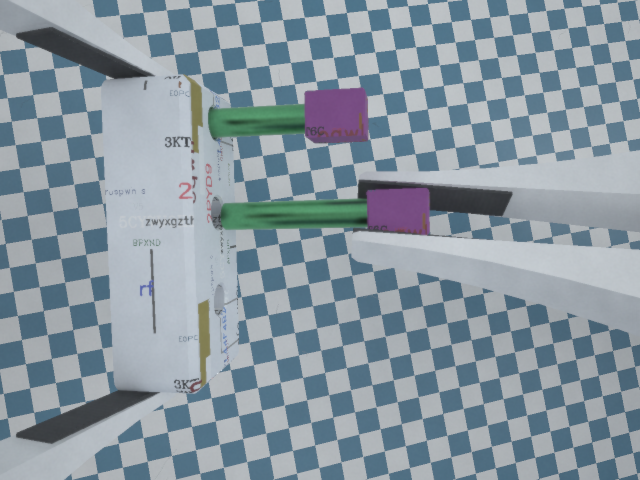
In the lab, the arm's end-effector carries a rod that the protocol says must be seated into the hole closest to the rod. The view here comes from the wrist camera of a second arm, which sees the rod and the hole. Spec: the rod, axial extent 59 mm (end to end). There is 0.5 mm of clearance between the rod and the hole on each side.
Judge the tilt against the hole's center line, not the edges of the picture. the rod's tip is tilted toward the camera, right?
no

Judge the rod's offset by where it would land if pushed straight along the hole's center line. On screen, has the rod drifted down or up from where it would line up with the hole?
Down

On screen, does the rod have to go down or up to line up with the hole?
Up

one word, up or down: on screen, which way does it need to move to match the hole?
up

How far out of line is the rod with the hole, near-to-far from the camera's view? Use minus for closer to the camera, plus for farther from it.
+4.5 mm

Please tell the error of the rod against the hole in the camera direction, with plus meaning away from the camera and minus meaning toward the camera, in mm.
+4.5 mm

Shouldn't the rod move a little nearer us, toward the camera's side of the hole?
Yes
